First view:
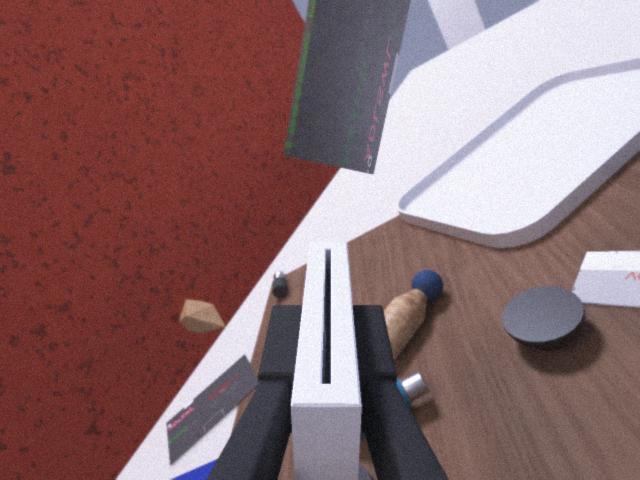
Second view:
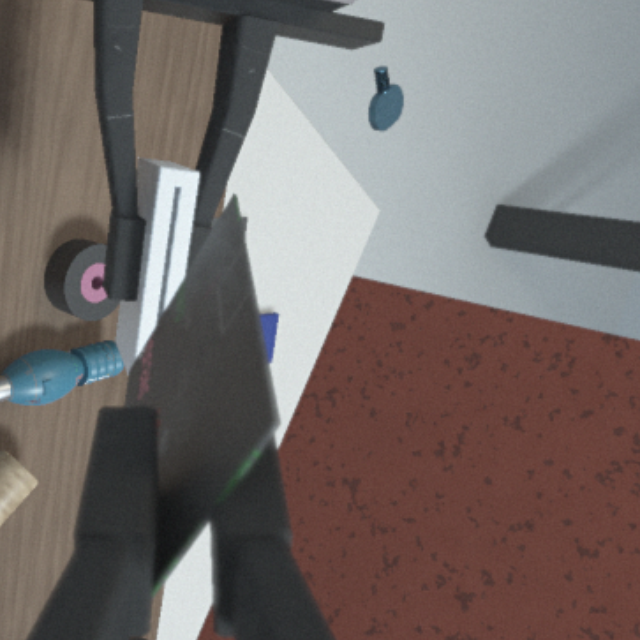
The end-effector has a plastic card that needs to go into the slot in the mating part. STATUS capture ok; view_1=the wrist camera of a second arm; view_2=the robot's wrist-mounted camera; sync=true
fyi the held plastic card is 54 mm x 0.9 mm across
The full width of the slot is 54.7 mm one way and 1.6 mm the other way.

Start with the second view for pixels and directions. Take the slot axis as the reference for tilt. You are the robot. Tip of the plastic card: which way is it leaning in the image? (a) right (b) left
a
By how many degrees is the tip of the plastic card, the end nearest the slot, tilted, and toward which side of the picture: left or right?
13° to the right
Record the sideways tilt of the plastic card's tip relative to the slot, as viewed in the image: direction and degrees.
Right, 13°
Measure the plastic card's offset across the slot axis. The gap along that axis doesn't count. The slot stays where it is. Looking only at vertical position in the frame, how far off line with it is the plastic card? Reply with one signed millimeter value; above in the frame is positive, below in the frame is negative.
+6 mm
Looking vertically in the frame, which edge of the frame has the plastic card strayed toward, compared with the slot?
The top edge
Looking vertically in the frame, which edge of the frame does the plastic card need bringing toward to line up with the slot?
The bottom edge
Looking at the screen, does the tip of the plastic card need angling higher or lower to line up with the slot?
Lower
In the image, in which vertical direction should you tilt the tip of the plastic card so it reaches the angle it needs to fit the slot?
Down
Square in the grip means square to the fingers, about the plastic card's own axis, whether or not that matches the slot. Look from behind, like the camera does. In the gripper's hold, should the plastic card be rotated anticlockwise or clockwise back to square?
It should be rotated anticlockwise by 28 degrees.
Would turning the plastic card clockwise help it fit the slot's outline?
No.
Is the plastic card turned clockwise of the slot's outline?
Yes.
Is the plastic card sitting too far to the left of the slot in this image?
Yes
